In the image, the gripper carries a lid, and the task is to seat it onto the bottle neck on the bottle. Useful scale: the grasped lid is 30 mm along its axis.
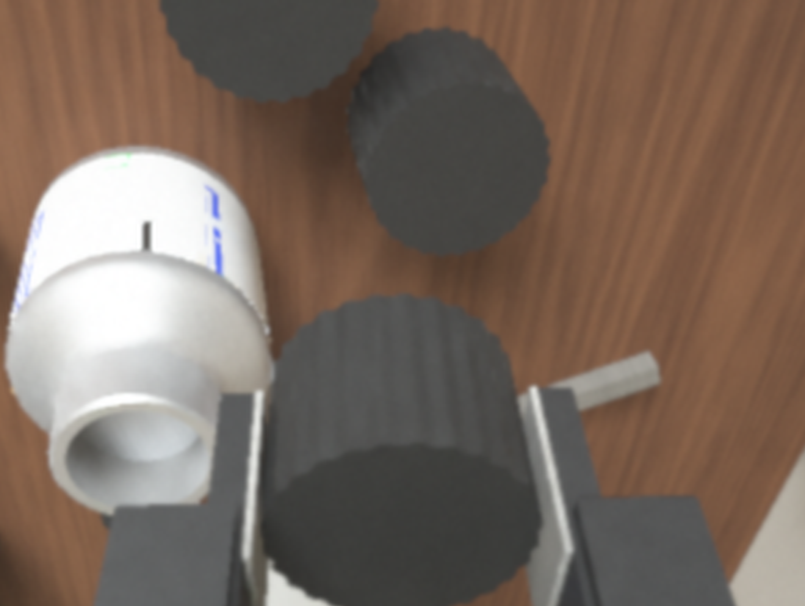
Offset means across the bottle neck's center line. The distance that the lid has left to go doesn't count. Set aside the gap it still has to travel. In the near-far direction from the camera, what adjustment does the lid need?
Move it farther from the camera.

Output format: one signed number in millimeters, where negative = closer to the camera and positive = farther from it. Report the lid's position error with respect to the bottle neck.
-25.3

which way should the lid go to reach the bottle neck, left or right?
left

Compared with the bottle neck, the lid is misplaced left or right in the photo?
Right

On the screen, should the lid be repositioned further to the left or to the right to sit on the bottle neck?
It should be repositioned further to the left.

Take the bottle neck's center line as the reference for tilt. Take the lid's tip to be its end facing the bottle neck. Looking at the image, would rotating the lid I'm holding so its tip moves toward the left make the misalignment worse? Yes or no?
No

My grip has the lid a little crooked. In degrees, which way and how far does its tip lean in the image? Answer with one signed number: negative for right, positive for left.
-7°

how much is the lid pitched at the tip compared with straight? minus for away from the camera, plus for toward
+3°
